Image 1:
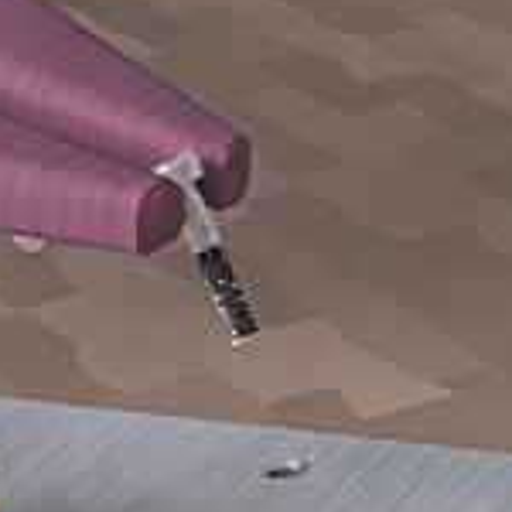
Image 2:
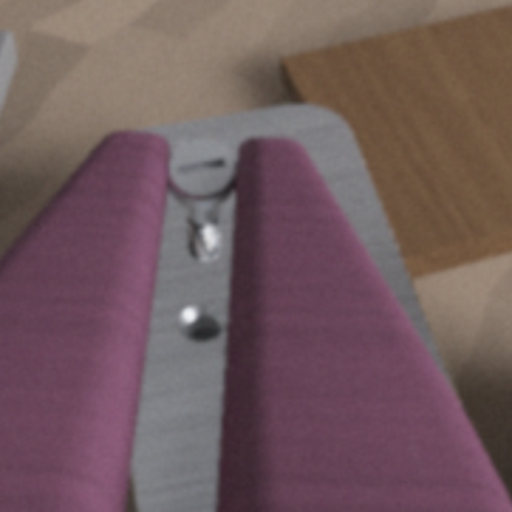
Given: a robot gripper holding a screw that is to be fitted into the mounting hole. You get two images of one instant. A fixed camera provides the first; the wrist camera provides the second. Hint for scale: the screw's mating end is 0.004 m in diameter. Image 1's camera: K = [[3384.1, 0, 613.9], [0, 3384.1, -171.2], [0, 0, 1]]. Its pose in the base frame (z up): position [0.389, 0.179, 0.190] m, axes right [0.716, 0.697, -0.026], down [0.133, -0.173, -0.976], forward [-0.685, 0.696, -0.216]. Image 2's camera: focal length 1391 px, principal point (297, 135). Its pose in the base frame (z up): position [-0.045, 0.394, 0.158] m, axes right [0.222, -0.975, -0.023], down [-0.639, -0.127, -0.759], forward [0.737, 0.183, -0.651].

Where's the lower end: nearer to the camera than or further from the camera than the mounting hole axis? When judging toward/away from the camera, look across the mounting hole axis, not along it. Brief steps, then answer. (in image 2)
Image 2: lower end at (204, 247), mounting hole at (202, 323)
Image 1: lower end at (247, 337), mounting hole at (283, 468)
Let g be the gap along the axis, d the offset away from image 2's camera, and s the offset to the right in image 2
s ≈ 1.2 mm
In image 2 it looks 9.1 mm out along the axis: 0.67 g + 0.74 d = 9.1
In image 1 it looks 16.7 mm out along the axis: 0.92 g - 0.2 d - 0.33 s = 16.7
Solving: g = 17.8 mm, d = -3.8 mm
Final answer: Nearer

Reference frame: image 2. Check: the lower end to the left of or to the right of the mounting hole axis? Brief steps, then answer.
Lower end at (204, 247), mounting hole at (202, 323)
Gap along the axis ≈ 17.7 mm
Pushed straight in, it lands at (213, 343)
Its miss has a component of 9.0 px to the right
Scale that way ≈ 7.58 px/mm
Offset = 9.0 / 7.58 = 1.2 mm
Final answer: Right

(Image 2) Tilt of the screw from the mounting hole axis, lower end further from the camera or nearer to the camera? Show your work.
Lower end at (204, 247)
20 mm back along its center line: (201, 182)
If it were straight, that would be at (192, 123)
The difference has a component of 47.9 px nearer to the camera
At about 5.87 px/mm, that's 47.9 / 5.87 = 8.2 mm
Its tail end leans asin(8.2 / 20) = 24° that way, so its lower end points further from the camera
Final answer: Further

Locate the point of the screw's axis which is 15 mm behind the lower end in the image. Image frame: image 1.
(199, 229)

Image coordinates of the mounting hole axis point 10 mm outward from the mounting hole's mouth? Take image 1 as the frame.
(279, 394)

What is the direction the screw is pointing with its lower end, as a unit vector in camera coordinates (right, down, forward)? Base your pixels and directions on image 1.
[0.40, 0.91, 0.05]

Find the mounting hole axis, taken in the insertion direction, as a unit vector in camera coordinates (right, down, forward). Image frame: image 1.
[0.03, 0.98, 0.22]

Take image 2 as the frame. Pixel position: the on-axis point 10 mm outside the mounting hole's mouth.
(197, 271)

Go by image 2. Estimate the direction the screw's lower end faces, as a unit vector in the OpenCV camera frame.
[-0.05, 0.43, 0.90]

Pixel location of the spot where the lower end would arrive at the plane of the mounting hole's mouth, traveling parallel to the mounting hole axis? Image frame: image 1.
(254, 467)

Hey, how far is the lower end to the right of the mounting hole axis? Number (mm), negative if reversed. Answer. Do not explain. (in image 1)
-3.7

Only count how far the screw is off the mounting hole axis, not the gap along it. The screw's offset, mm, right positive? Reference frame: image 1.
-3.7 mm
